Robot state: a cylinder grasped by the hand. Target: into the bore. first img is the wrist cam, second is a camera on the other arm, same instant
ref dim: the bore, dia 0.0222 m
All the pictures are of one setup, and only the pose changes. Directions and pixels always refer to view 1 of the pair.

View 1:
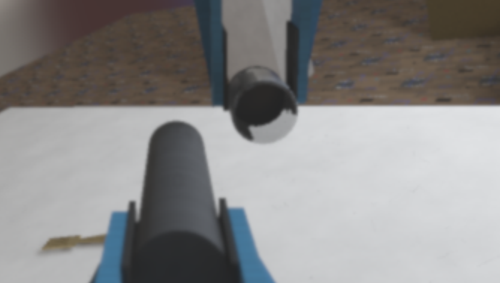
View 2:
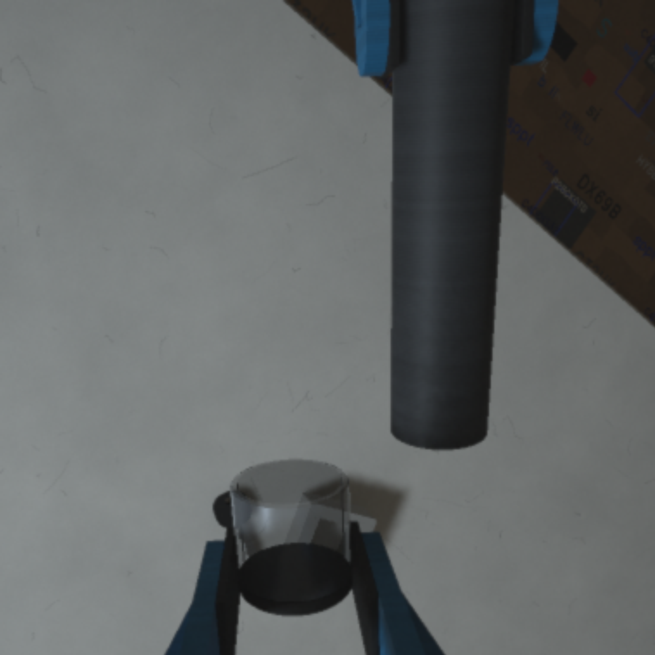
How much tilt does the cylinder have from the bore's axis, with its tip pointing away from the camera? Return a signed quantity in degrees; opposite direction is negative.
4.0
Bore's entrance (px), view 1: (264, 112)
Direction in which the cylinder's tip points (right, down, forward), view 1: [0.03, -0.21, 0.98]

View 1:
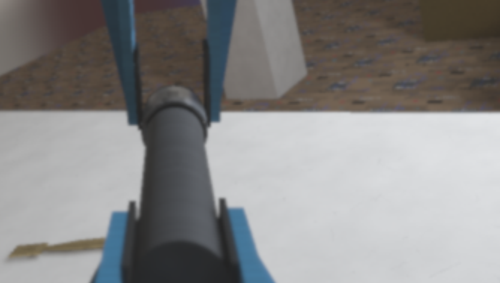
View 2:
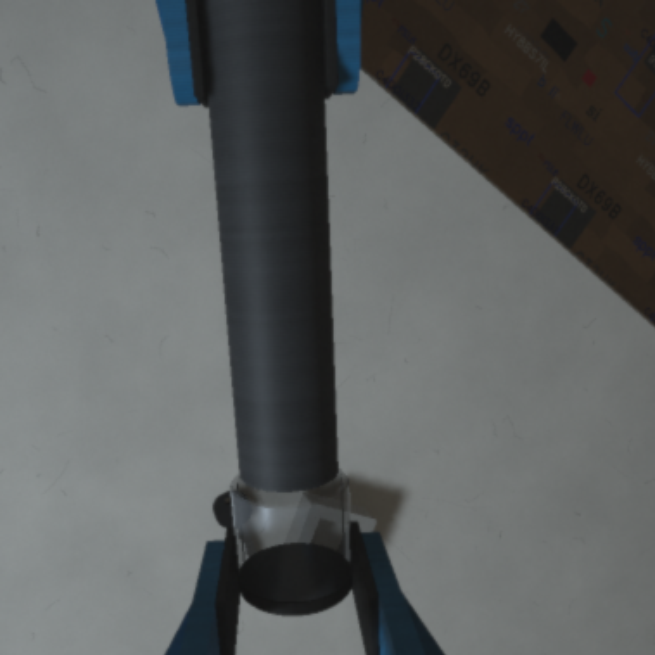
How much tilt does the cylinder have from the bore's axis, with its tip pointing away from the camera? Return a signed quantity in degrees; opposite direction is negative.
0.0
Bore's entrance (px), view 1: (174, 133)
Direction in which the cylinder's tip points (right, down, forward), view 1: [0.02, -0.27, 0.96]

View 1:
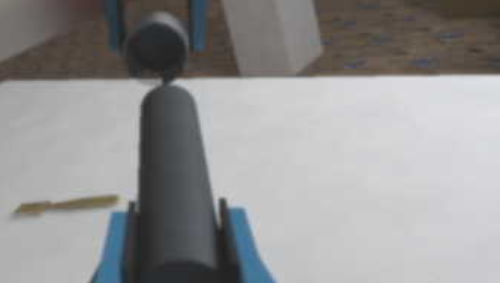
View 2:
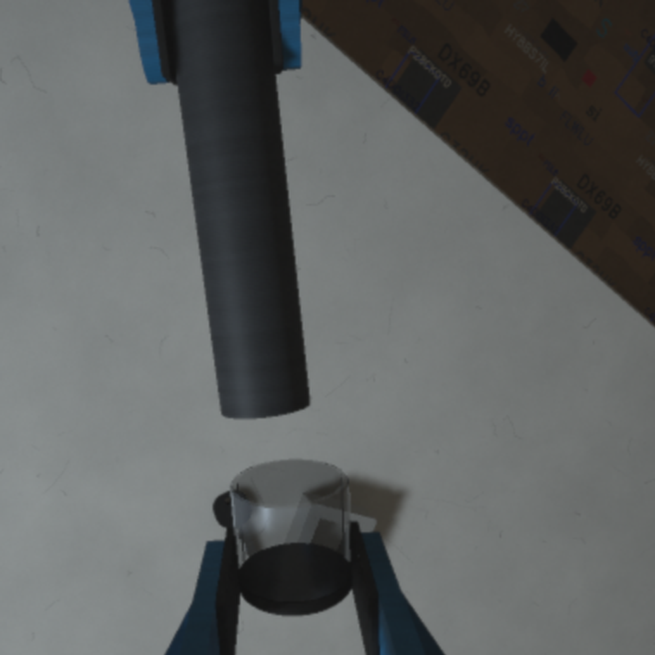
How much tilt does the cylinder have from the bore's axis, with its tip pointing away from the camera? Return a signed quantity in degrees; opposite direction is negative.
-5.4
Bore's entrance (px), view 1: (155, 54)
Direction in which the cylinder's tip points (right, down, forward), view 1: [-0.01, -0.40, 0.92]
